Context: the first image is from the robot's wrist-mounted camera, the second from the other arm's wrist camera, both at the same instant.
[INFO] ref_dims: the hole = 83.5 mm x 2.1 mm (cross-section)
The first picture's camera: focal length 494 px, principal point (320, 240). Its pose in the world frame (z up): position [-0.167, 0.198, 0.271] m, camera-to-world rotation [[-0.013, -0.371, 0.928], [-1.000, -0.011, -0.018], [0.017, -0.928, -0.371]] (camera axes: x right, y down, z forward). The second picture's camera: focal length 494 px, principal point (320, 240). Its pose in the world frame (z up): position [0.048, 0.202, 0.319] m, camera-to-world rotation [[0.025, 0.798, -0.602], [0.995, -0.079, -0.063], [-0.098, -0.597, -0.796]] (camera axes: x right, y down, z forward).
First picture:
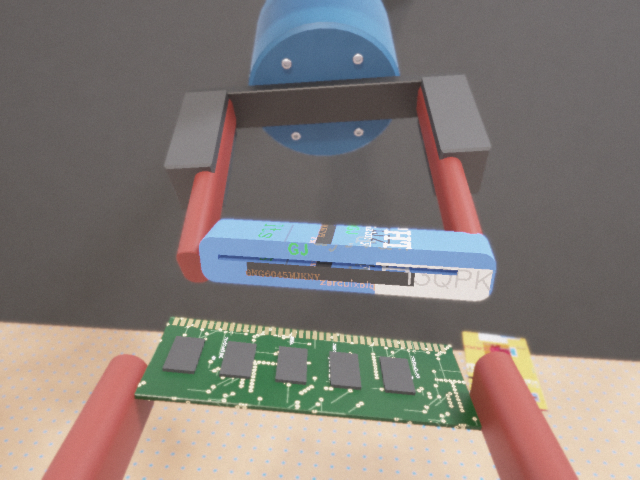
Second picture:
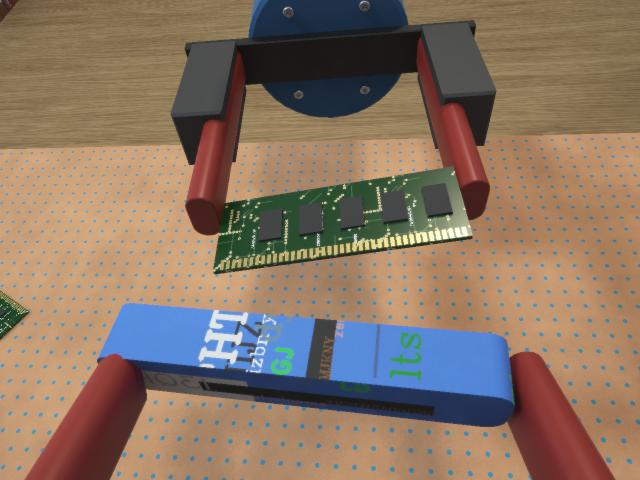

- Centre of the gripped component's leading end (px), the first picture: (312, 333)
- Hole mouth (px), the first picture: (333, 264)
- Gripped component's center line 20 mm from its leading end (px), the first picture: (312, 379)
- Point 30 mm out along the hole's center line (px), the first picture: (321, 313)
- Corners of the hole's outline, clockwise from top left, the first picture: (221, 254), (453, 269), (452, 275), (222, 260)
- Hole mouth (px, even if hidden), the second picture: (314, 333)
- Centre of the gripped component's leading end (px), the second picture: (338, 256)
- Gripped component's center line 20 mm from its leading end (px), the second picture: (336, 210)
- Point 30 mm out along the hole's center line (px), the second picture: (329, 247)
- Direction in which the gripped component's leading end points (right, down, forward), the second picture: [0.01, 0.76, -0.65]
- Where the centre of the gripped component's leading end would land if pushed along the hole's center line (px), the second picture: (324, 345)
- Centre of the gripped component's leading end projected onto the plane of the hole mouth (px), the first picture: (327, 280)

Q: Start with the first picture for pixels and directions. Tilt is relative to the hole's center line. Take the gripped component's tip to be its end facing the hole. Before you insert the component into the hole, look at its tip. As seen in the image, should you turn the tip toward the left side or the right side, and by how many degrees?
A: The right side, 9 degrees

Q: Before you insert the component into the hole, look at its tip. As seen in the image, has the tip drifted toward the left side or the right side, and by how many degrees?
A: The left side, 9 degrees

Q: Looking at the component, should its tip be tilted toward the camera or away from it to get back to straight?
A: toward

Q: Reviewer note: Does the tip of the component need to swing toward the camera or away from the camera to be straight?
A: The tip needs to swing 2° toward the camera.

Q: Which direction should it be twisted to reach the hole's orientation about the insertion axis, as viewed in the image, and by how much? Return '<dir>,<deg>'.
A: counterclockwise,8

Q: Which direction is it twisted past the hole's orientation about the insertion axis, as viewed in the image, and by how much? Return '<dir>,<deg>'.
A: clockwise,8

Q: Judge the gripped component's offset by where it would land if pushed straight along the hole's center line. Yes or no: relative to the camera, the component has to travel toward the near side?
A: Yes

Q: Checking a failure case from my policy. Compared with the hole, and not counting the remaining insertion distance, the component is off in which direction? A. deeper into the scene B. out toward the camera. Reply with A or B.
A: A

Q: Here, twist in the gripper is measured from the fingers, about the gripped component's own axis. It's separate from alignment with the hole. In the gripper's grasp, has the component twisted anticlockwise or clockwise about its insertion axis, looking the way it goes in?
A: Clockwise

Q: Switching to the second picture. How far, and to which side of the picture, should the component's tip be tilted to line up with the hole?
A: 9° to the left

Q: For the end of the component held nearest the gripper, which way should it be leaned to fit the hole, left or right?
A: right

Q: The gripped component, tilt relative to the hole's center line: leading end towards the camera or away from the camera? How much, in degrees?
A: 1° towards
